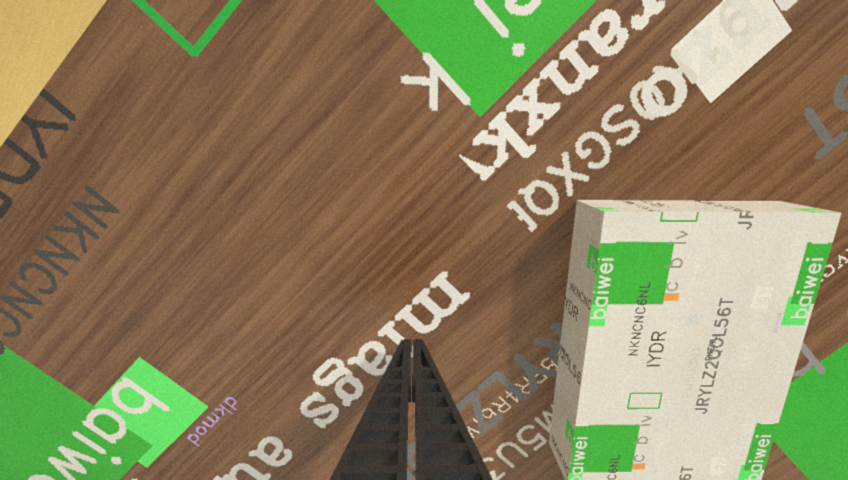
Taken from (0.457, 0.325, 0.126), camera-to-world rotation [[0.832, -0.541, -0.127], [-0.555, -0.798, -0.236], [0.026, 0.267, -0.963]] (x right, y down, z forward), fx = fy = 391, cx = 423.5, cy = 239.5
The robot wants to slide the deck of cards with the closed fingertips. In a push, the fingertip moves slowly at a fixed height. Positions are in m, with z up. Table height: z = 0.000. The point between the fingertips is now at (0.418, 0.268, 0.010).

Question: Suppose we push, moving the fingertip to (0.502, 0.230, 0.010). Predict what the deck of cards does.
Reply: It slides, and turns clockwise by about 25° (seen from above).

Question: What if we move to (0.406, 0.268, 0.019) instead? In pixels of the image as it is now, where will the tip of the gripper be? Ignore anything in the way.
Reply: (381, 380)

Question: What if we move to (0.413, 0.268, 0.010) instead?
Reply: (401, 353)
